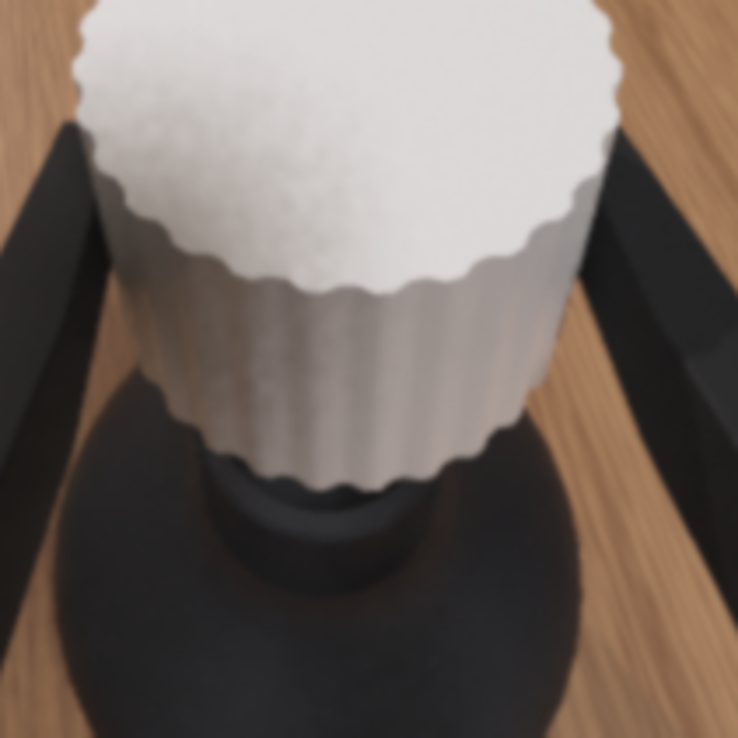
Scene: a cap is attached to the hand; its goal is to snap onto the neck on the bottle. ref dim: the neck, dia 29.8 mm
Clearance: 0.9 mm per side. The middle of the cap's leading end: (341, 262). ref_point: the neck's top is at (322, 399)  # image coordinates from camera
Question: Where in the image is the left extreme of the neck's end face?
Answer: (198, 389)
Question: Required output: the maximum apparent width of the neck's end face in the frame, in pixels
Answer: 253
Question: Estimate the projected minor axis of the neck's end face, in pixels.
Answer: 245
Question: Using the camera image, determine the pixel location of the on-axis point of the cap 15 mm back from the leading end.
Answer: (342, 153)
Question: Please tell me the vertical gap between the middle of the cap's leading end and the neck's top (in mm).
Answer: 46.0
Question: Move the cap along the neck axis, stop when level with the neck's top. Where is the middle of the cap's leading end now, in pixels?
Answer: (327, 487)
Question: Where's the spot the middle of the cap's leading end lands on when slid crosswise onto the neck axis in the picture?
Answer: (333, 163)
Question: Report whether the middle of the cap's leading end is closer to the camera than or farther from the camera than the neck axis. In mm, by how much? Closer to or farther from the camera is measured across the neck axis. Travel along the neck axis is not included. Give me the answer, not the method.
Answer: 9.6 mm closer
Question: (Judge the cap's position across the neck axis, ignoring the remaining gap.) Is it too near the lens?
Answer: Yes
